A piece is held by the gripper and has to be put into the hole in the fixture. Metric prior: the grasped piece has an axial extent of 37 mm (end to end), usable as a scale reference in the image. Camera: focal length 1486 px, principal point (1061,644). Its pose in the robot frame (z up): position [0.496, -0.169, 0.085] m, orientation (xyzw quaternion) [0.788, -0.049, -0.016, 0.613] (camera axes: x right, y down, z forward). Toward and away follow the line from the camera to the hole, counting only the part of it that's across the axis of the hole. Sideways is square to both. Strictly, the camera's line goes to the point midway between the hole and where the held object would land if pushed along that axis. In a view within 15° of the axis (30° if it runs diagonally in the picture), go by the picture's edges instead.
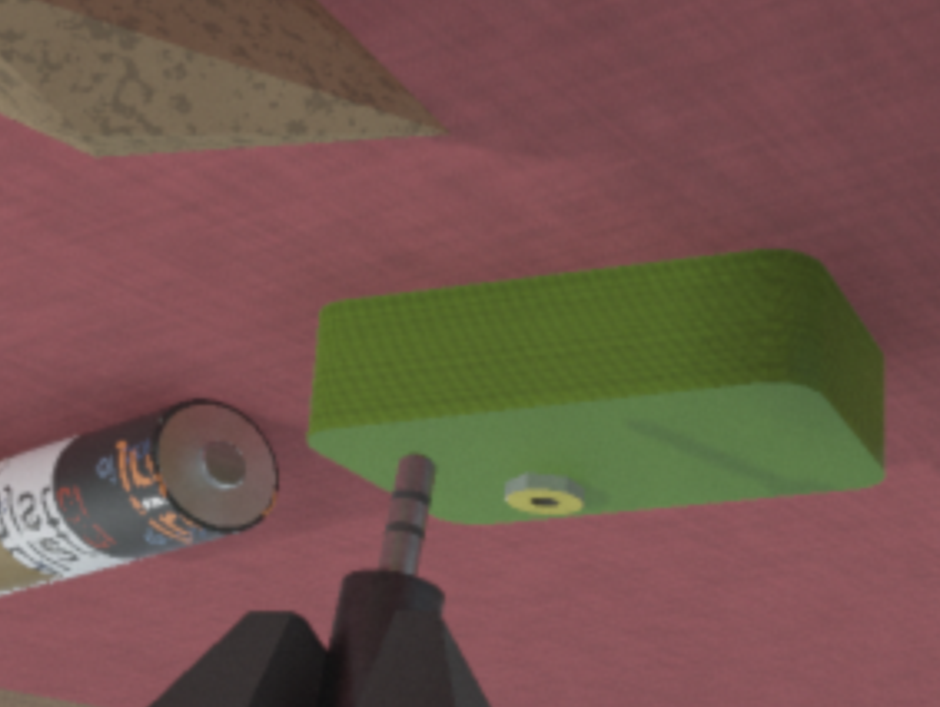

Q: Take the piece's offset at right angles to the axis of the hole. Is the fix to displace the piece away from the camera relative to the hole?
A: Yes
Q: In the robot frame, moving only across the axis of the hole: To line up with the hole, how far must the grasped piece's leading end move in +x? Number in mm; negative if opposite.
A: -6.9
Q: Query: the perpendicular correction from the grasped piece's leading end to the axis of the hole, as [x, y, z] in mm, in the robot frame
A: [-6.9, -42.4, 0.0]
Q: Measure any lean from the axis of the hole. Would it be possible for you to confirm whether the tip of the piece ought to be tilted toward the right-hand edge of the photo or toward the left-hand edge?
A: It ought to be tilted toward the left-hand edge.
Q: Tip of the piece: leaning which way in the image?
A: Right
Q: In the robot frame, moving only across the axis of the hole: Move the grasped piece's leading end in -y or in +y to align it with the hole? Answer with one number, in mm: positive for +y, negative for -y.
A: -42.4
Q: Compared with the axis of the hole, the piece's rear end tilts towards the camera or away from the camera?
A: Towards
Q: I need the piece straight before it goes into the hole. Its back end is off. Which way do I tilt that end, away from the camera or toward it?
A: Away from the camera.
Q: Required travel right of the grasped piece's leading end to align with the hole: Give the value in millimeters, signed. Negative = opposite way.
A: 13.2
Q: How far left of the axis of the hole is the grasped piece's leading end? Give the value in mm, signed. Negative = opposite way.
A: 13.2
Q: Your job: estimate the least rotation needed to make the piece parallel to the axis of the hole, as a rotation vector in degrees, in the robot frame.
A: [9, 1, 0]
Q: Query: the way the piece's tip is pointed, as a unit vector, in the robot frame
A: [0.02, -0.15, -0.99]
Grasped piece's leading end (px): (419,459)
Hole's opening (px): (544,502)
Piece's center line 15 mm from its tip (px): (392,599)
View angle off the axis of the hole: 71°
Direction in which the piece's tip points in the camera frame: [0.00, -0.92, 0.39]
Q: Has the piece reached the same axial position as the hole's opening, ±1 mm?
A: No
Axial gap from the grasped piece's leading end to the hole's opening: 11.2 mm
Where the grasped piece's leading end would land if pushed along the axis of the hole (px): (427,354)
